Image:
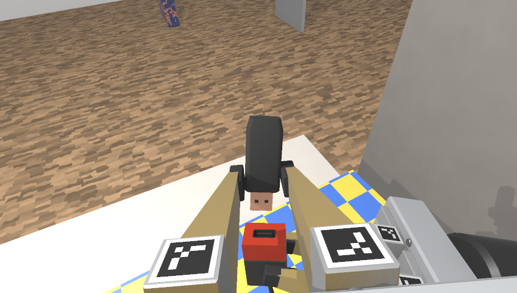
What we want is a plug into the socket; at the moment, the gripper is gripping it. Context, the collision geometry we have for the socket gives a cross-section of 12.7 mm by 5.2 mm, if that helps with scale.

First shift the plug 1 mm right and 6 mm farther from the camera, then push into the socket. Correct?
No. Swing the plug's rear end 7 degrees left and 12 degrees closer to the camera, pivoting on its tip. Roll it 7 degrees clockwise, as seen from its rear end. Then make that move, and slide it straight in.
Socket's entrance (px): [264, 233]
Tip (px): [260, 208]
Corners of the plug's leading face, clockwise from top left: [250, 206], [271, 207], [272, 211], [250, 210]
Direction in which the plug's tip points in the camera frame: [-0.04, 0.96, 0.27]
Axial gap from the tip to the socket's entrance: 25 mm
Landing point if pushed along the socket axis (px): [263, 241]
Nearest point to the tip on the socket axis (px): [261, 201]
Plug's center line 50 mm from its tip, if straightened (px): [253, 126]
